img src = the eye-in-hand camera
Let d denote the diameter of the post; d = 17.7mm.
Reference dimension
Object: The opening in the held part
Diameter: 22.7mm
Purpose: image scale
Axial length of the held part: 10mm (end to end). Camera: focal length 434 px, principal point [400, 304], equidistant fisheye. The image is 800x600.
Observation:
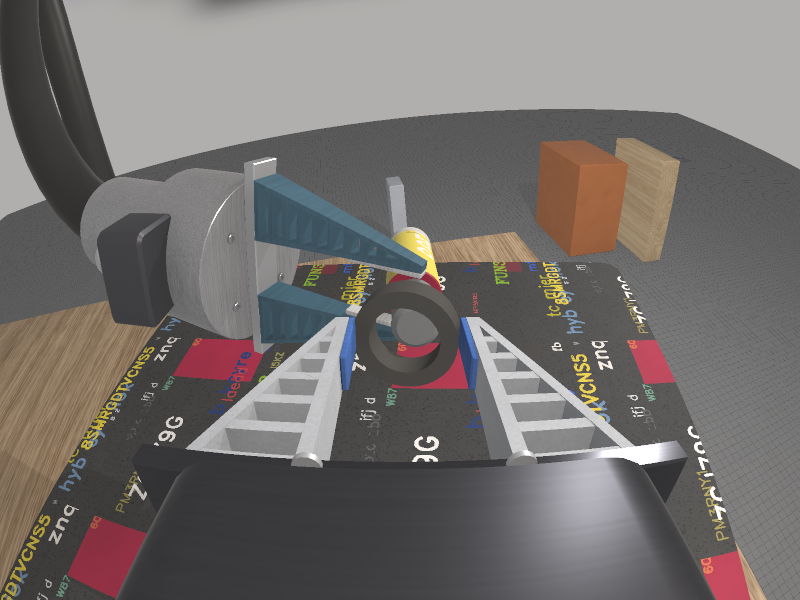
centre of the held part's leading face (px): [409, 327]
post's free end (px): [415, 327]
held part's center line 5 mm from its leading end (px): [406, 334]
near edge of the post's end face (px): [414, 310]
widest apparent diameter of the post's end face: 39 px
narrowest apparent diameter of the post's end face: 34 px
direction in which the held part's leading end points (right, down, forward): [0.18, -0.40, 0.90]
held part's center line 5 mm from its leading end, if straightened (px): [409, 334]
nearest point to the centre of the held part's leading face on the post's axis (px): [416, 339]
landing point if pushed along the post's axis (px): [408, 316]
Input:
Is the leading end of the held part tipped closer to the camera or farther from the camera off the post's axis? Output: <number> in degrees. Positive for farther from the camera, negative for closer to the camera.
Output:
0
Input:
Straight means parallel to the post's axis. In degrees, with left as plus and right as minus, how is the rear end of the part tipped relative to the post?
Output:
+10°
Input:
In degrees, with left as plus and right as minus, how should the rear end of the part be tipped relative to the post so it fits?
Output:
-10°
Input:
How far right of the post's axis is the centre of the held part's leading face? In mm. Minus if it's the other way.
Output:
-2.3
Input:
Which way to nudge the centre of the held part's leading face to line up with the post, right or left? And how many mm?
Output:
2.3 mm right
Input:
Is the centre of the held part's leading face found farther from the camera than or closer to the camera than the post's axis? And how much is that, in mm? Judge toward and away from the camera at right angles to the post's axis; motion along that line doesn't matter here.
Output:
4.6 mm closer
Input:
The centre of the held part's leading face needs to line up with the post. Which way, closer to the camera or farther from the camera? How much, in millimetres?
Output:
4.6 mm farther
